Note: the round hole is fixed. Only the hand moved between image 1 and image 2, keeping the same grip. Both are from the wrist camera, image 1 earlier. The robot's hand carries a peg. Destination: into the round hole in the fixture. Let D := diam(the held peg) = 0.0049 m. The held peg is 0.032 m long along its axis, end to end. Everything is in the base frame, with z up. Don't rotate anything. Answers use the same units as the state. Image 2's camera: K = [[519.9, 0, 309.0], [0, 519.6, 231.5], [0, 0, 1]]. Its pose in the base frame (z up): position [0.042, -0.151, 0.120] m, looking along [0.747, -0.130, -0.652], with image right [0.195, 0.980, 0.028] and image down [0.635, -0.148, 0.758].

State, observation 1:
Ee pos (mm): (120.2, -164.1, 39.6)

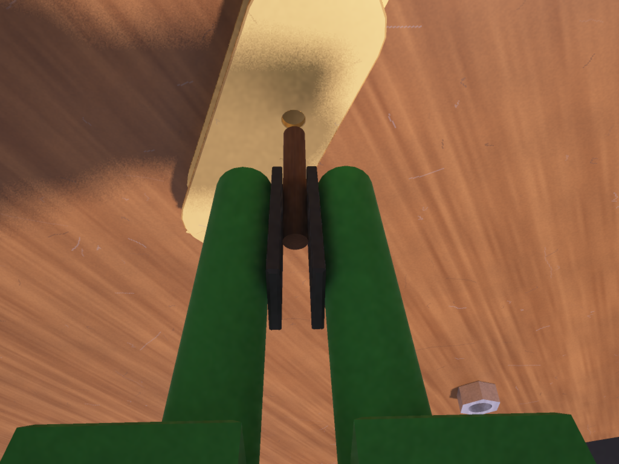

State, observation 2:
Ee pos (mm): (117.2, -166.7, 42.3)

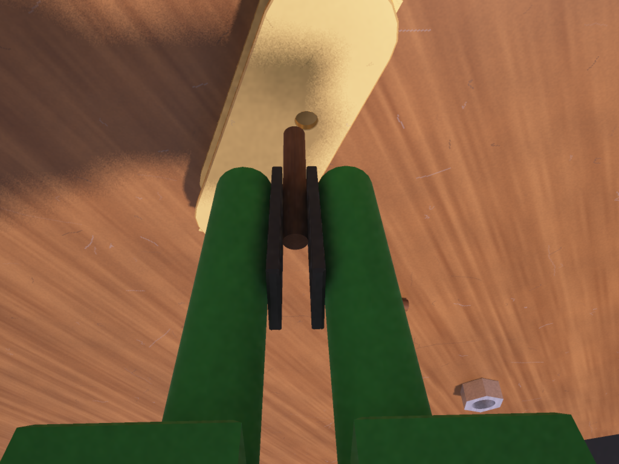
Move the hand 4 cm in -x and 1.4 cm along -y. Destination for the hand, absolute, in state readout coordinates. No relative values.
(77.2, -180.7, 42.3)
